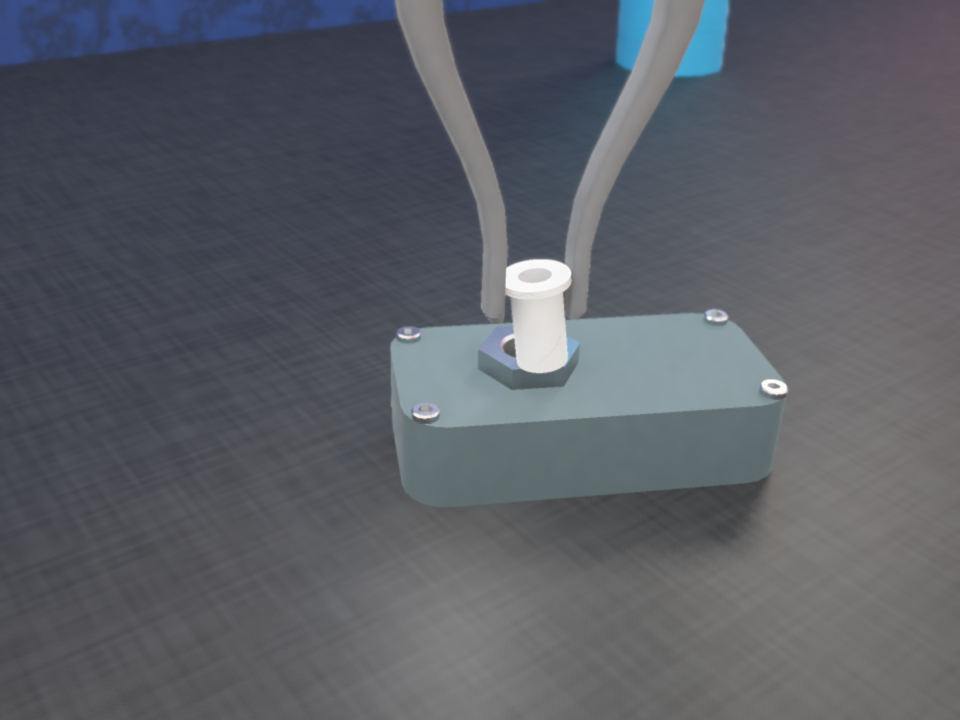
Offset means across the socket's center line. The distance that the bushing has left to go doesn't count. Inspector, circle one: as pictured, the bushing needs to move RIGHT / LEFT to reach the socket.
Left

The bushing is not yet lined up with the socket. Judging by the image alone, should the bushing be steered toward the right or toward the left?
Toward the left

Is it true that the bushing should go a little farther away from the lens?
Yes

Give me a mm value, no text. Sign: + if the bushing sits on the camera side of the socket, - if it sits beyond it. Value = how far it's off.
9.5

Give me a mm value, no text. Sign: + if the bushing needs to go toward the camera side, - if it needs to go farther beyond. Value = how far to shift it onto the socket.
-9.5

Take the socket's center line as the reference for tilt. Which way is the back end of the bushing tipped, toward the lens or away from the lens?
Toward the lens

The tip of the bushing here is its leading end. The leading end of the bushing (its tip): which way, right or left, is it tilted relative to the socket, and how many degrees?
Right, 7°

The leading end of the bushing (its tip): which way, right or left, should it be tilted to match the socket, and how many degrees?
Left, 7°
